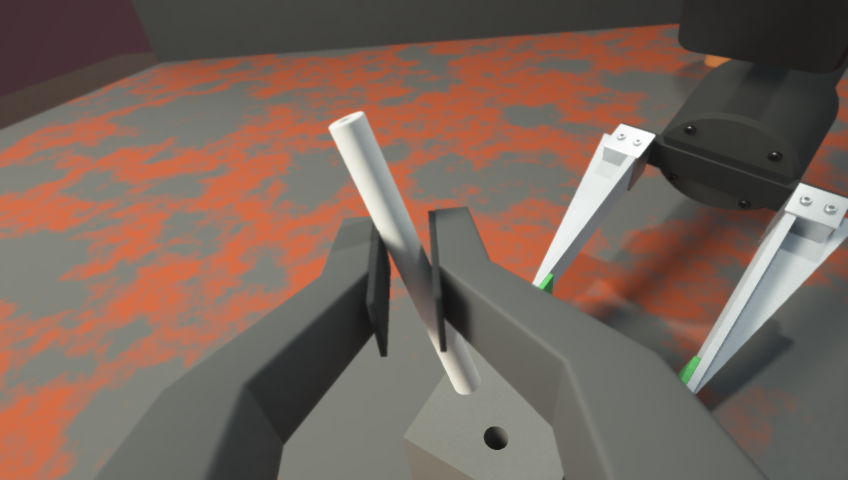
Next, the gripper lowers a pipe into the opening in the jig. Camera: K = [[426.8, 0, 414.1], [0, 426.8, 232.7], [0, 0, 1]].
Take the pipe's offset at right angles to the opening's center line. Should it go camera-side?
No.

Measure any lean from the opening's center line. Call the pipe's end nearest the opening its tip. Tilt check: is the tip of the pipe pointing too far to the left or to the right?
right

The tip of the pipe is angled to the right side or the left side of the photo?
It is angled to the right side.

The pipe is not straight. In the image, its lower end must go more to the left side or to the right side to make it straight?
left

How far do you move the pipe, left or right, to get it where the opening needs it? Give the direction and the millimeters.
6.7 mm right

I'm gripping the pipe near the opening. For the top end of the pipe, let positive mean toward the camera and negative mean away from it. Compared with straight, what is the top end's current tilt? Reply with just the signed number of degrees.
-6.4
